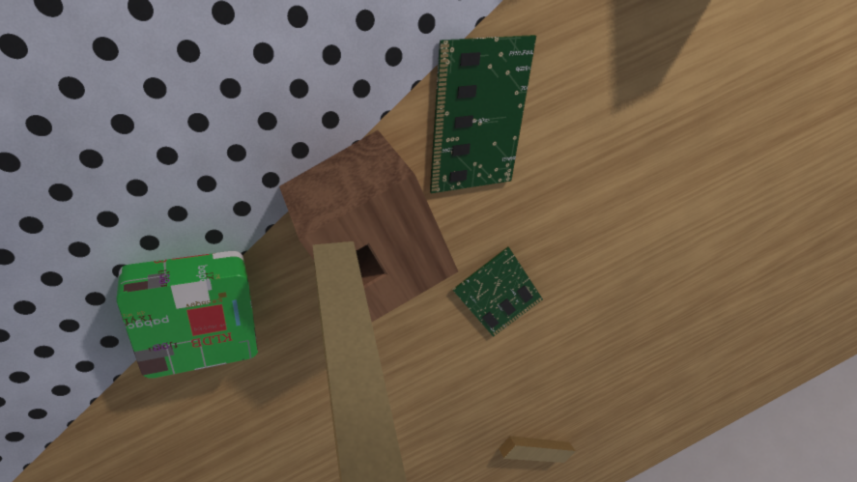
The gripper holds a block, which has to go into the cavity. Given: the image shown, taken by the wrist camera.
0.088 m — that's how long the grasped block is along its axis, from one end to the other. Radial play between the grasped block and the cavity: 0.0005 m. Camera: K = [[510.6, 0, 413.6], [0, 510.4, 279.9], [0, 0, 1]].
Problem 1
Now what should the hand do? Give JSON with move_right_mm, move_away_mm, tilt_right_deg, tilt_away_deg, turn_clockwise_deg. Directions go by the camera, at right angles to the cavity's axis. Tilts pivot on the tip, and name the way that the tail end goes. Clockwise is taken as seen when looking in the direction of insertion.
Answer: {"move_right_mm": 9.0, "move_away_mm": 52.0, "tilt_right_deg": 9, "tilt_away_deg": -1, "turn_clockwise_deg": -24}
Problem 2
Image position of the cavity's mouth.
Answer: [365, 267]
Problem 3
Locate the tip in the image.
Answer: [334, 267]
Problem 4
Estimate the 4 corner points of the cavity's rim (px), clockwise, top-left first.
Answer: [343, 259], [368, 245], [385, 274], [362, 287]
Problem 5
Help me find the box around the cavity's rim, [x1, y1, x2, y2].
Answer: [343, 245, 385, 287]
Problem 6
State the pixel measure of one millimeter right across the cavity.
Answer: 2.4
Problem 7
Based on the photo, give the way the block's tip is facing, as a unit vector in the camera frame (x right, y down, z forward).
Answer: [-0.22, -0.66, 0.72]
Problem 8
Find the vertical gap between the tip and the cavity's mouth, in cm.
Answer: 5.76 cm
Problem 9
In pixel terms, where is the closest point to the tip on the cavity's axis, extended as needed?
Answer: [414, 363]
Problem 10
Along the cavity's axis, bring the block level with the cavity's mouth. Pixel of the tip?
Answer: [293, 174]
